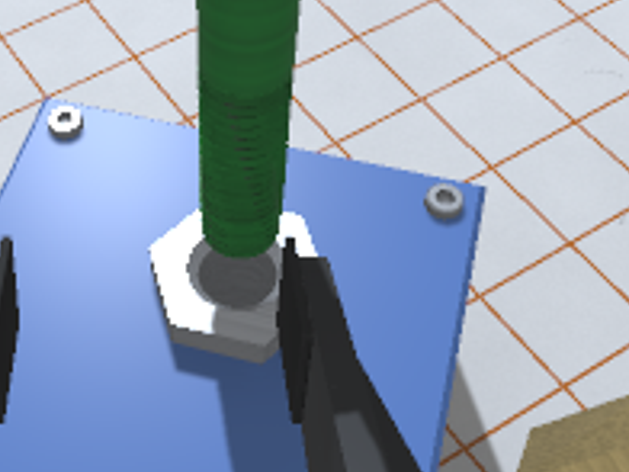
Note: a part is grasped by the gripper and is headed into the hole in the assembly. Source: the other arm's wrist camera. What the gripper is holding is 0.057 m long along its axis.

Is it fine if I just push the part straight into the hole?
Yes. It's lined up and straight, so guide it straight in.

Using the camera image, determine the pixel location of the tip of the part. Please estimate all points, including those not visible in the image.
[240, 227]

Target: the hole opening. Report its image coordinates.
[238, 267]

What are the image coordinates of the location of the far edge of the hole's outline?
[239, 235]

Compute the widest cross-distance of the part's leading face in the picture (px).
78 px

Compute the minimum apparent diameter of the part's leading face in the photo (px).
63 px

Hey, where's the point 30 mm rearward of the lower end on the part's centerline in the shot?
[246, 48]

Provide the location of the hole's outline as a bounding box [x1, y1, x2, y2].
[198, 235, 277, 301]

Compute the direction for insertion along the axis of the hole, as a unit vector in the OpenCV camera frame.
[0.05, 0.54, 0.84]

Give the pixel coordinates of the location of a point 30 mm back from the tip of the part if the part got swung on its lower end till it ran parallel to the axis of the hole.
[249, 47]

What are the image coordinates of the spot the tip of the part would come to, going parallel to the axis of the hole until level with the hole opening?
[238, 266]
